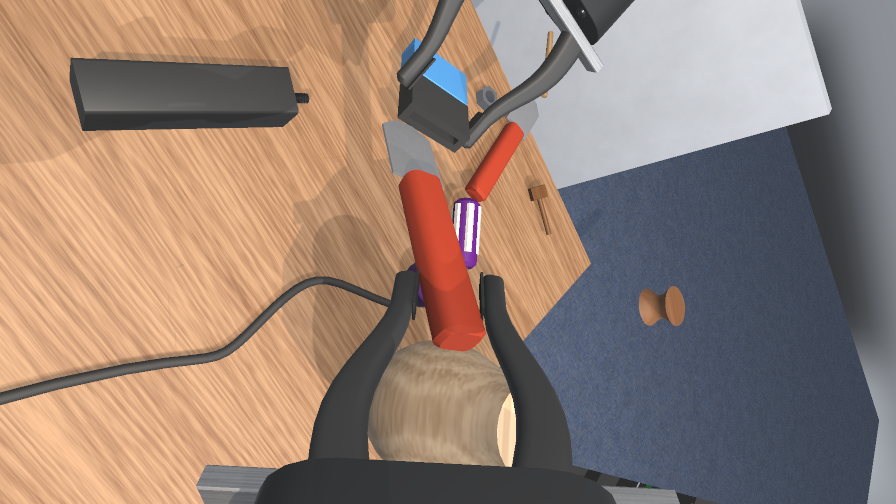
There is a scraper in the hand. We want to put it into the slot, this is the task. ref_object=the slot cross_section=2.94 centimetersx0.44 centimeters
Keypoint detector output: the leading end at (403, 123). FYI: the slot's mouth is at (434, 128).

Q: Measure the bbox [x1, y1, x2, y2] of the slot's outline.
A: [408, 111, 459, 145]
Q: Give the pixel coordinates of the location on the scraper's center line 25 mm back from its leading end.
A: (412, 155)
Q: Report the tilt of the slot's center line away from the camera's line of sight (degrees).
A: 41
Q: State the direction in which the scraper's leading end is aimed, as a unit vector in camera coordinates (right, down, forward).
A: [-0.21, -0.76, 0.61]
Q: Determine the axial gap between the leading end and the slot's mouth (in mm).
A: 3.0
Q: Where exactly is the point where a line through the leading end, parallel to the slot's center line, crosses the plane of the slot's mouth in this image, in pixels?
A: (404, 119)
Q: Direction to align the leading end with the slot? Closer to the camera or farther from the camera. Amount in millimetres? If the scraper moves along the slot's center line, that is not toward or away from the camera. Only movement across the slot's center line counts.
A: 5.1 mm farther
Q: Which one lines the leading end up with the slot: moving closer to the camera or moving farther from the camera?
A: farther
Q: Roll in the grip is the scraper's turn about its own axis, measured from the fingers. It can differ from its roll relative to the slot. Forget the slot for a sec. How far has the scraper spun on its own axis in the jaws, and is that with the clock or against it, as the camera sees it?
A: 32 degrees with the clock
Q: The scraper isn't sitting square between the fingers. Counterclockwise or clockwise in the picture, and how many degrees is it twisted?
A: Clockwise, 32°
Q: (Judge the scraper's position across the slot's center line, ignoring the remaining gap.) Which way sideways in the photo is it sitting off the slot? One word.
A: left
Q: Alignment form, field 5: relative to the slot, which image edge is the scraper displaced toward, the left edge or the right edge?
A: Left edge
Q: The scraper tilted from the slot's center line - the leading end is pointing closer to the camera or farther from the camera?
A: farther
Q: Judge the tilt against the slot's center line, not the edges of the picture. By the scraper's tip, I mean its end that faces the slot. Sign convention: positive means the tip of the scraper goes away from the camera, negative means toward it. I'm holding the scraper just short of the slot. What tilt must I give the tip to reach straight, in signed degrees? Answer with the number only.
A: -5
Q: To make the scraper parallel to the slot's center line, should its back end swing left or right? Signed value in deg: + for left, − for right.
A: 11
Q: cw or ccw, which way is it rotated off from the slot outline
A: ccw
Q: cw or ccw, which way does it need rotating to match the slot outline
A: cw
